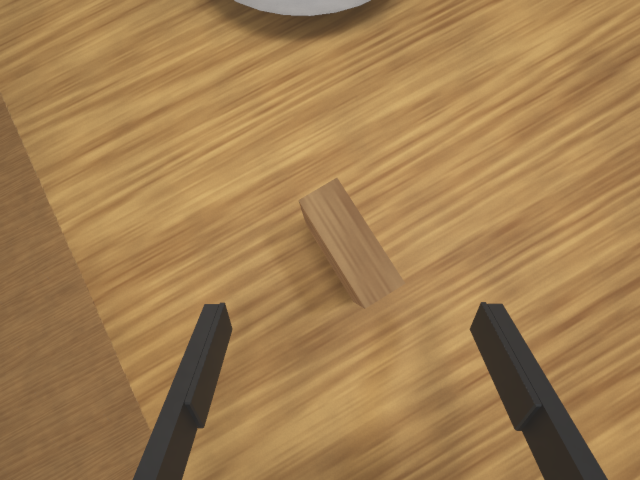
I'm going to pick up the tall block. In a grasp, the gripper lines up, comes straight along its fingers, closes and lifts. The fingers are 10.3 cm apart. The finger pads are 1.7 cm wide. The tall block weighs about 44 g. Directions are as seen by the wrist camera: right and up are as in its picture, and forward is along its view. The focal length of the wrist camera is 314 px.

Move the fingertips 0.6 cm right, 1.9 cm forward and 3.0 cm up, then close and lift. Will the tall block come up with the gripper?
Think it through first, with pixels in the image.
Open fingertips: (253, 243) and (467, 242)
Their height above the table: 5.1 cm
Way in: clear.
The fingers overlap it by 2.4 cm from their tips.
Width at the pads: 3.8 cm
Once gripped, the pads press on it head-on.
Weight: about 44 g
Center of mass: (346, 249)
The pads can hold that.
Answer: Yes

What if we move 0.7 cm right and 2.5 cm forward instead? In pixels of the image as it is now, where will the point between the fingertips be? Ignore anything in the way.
(360, 303)

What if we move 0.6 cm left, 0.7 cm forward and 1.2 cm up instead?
(334, 283)

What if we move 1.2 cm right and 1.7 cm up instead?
(378, 275)
